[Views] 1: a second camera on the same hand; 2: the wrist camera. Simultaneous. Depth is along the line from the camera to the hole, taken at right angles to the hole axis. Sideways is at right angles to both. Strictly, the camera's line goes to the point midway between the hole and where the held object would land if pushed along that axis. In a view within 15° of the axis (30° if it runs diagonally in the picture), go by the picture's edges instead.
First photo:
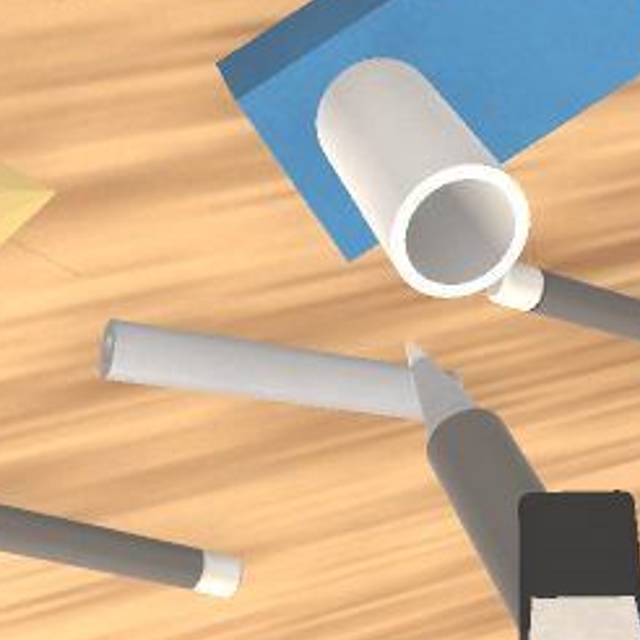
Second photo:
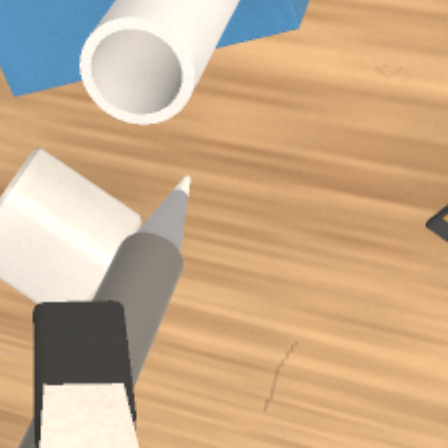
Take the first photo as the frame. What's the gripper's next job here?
Move the gripped pen 12.9 mm right and 7.9 mm away from the camera. Then guide it straight in.
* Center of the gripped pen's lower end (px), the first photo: [408, 343]
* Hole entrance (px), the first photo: [461, 233]
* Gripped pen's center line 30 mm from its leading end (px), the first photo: [504, 507]
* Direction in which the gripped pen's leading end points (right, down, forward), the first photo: [-0.35, -0.59, 0.72]
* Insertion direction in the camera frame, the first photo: [-0.35, -0.59, 0.72]
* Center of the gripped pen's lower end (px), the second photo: [187, 178]
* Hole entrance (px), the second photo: [135, 72]
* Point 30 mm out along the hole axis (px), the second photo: [76, 169]
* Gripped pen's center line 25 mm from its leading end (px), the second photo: [138, 286]
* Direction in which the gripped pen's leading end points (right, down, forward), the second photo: [0.38, -0.61, 0.69]
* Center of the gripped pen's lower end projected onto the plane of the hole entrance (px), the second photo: [224, 97]
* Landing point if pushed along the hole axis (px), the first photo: [351, 245]
